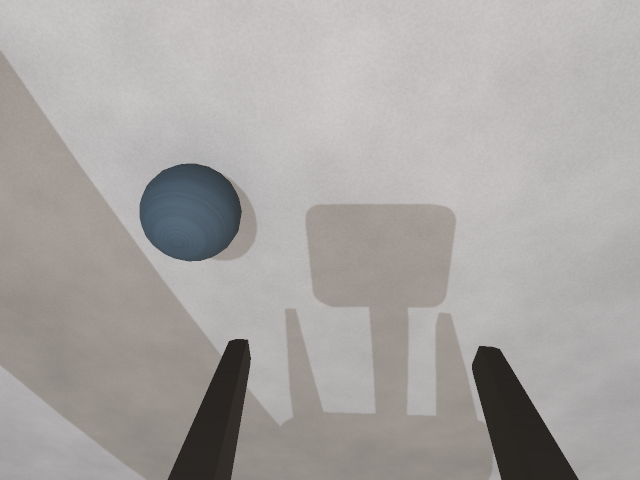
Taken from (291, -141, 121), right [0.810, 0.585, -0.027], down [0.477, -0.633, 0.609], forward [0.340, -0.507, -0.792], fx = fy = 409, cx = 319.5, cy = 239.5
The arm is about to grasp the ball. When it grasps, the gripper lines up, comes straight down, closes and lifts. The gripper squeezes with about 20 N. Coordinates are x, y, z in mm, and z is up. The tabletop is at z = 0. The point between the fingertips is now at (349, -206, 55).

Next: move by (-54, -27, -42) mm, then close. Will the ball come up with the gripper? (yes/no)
yes

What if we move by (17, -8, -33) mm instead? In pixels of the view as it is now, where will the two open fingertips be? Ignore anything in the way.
(295, 300) and (463, 304)
